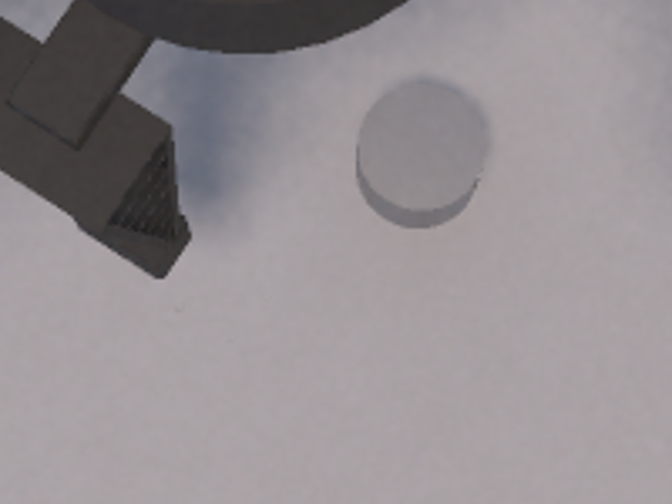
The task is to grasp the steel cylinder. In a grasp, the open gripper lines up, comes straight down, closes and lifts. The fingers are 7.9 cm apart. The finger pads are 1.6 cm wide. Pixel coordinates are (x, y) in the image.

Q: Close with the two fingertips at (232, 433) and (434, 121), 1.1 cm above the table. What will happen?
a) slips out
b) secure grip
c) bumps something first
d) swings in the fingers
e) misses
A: c
